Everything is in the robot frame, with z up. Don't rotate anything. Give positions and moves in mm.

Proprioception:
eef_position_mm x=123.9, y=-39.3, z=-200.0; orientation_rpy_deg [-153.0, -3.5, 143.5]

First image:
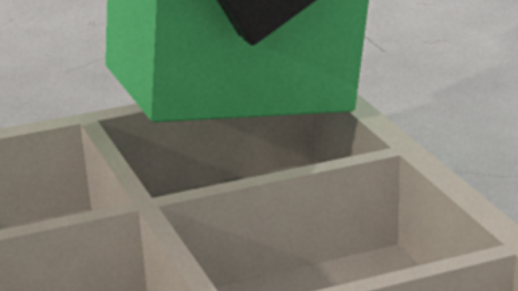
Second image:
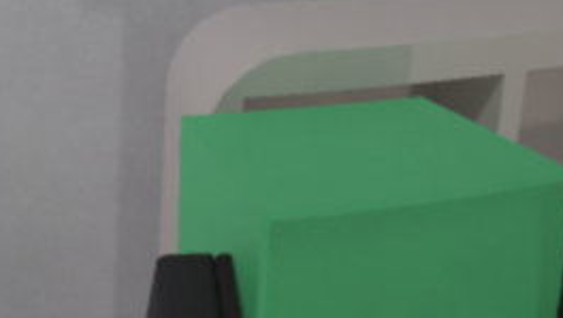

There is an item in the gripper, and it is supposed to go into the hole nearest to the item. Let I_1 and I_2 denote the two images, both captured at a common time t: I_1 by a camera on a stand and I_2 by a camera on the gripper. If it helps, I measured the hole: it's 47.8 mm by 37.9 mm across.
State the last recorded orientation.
[-153.0, -3.5, 143.5]
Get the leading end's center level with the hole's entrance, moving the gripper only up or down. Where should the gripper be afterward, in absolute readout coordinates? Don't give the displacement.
x=123.9, y=-39.3, z=-204.7
